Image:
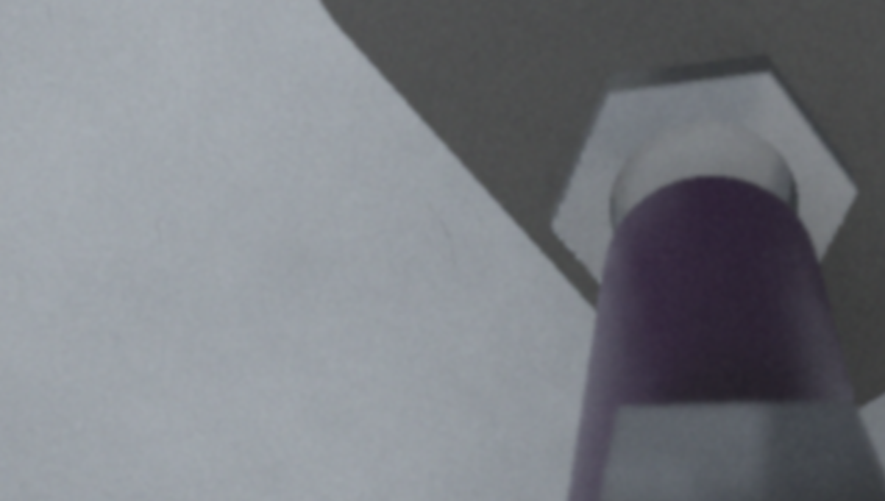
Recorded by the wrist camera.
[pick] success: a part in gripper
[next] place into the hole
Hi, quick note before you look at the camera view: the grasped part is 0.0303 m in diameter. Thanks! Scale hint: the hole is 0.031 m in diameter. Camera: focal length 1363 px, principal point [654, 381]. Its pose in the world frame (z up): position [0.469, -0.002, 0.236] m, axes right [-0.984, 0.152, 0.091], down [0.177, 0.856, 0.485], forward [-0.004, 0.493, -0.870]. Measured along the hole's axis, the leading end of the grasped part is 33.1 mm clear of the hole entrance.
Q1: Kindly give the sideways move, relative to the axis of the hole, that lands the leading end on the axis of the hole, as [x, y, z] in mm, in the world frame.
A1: [0.2, 5.2, -0.3]

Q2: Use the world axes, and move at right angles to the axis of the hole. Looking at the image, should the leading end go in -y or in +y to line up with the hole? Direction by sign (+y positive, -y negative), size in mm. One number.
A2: 5.2

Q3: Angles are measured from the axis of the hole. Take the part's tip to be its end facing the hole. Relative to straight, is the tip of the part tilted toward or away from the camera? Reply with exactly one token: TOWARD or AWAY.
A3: AWAY

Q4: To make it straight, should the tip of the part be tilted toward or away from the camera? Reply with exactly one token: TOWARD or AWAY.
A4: TOWARD

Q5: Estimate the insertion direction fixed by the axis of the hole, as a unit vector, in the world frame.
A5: [-0.09, -0.05, -0.99]

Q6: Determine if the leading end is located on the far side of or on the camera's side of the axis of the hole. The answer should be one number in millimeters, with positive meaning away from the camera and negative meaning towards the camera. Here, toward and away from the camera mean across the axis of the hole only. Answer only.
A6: -5.2

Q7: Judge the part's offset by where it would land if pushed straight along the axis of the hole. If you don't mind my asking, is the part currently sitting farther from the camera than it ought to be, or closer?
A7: closer

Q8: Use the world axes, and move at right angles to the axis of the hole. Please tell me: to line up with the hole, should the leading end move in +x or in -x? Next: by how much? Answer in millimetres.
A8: +x, 0.2 mm
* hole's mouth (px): [704, 210]
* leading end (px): [710, 279]
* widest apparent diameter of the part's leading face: 216 px
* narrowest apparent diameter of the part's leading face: 202 px
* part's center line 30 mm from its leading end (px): [715, 368]
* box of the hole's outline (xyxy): [609, 120, 799, 293]
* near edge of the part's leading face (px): [701, 175]
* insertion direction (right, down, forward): [-0.01, -0.54, 0.84]
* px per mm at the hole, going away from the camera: 5.6
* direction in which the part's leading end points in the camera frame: [0.02, -0.42, 0.91]
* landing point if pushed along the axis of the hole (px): [701, 181]
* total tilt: 7.9°
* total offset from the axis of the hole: 5.2 mm
